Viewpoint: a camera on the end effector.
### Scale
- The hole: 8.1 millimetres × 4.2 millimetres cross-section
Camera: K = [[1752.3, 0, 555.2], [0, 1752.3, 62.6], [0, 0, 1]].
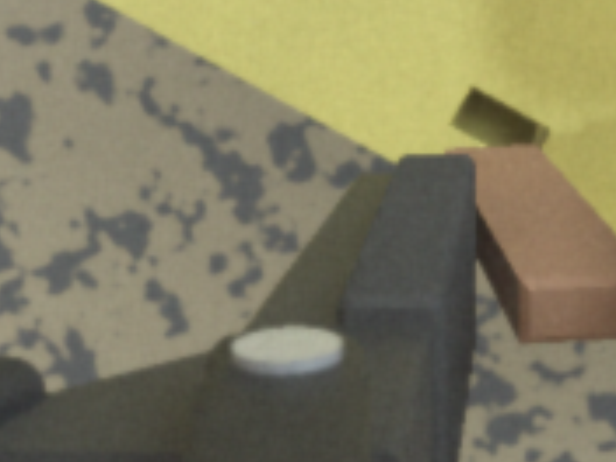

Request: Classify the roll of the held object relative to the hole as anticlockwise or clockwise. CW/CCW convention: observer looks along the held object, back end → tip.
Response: Anticlockwise
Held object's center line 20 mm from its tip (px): x=523, y=217

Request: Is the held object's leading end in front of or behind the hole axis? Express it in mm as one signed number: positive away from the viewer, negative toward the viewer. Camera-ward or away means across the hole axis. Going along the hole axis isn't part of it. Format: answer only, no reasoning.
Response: 0.6

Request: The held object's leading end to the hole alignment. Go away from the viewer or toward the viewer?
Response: Toward

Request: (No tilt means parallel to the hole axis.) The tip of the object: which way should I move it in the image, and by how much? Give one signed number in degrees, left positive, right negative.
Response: -9°

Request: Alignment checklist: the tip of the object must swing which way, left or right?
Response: right
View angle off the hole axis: 16°
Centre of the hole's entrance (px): x=500, y=128
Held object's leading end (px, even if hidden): x=489, y=168

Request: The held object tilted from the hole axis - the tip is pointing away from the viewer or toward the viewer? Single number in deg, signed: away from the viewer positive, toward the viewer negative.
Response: 9
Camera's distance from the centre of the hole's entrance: 15.6 cm
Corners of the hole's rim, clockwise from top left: x=471, y=86, x=551, y=130, x=528, y=169, x=448, y=125
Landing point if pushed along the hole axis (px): x=498, y=134
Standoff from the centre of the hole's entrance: 10.7 mm

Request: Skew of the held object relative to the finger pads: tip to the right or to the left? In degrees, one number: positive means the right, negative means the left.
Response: -9
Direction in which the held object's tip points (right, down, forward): [-0.16, -0.12, 0.98]
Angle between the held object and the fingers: 9°
